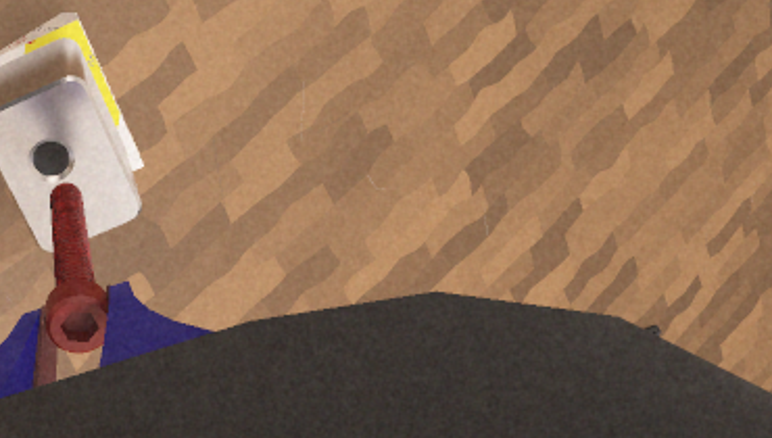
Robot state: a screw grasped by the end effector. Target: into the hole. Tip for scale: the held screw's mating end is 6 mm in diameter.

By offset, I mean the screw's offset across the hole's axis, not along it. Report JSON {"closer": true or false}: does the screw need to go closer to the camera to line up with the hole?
{"closer": true}

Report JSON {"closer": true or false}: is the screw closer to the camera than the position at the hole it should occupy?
{"closer": false}

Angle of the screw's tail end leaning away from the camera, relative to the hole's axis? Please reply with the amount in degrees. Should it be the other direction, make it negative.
0
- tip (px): [65, 196]
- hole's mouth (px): [51, 160]
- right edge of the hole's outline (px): [69, 158]
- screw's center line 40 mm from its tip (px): [78, 310]
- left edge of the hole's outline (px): [32, 162]
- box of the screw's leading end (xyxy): [49, 182, 81, 211]
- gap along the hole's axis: 11.1 mm
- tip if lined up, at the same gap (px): [53, 183]
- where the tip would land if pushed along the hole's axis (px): [63, 173]
